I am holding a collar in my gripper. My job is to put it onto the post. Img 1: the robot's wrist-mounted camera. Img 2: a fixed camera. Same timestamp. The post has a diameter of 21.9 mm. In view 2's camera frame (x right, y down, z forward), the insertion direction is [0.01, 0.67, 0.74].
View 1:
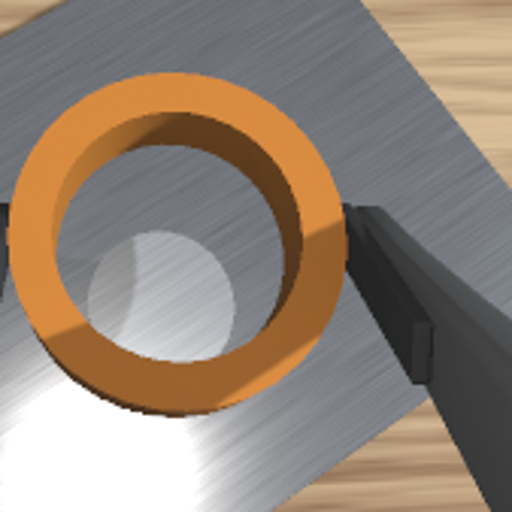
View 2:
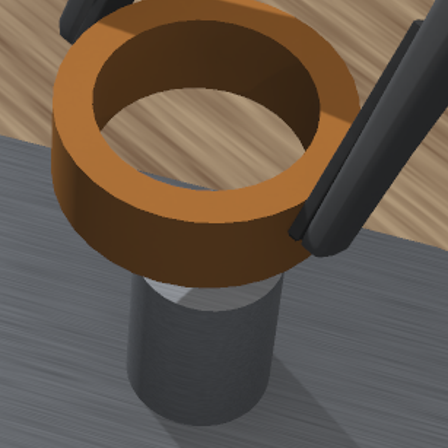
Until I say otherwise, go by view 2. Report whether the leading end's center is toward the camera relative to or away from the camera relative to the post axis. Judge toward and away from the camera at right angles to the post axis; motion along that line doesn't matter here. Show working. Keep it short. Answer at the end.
Leading end at (199, 170), post at (209, 249)
Gap along the axis ≈ 20.4 mm
Pushed straight on, it lands at (191, 261)
Its miss has a component of 13.5 px toward the camera
Scale that way ≈ 5.51 px/mm
Offset = 13.5 / 5.51 = 2.5 mm
Answer: Toward
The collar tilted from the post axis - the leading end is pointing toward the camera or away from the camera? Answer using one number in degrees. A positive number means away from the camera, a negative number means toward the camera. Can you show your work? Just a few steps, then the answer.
Leading end at (199, 170)
10 mm back along its center line: (204, 122)
If it were straight, that would be at (204, 122)
The difference has a component of 0.0 px away from the camera
At about 5.64 px/mm, that's 0.0 / 5.64 = 0.0 mm
Its back end leans asin(0.0 / 10) = 0° that way
Answer: 0
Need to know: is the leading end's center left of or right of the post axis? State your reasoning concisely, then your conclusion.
Leading end at (199, 170), post at (209, 249)
Gap along the axis ≈ 20.4 mm
Pushed straight on, it lands at (191, 261)
Its miss has a component of 17.3 px left
Scale that way ≈ 7.01 px/mm
Offset = 17.3 / 7.01 = 2.5 mm
Answer: Left
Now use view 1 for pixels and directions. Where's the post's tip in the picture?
(160, 304)
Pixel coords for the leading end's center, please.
(169, 253)
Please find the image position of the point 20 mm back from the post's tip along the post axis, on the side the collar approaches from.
(169, 281)
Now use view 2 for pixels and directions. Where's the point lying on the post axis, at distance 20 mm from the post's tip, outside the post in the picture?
(218, 160)
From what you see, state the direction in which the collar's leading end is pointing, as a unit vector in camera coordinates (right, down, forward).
[0.01, 0.68, 0.74]
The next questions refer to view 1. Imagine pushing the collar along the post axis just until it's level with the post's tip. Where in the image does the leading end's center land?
(161, 281)
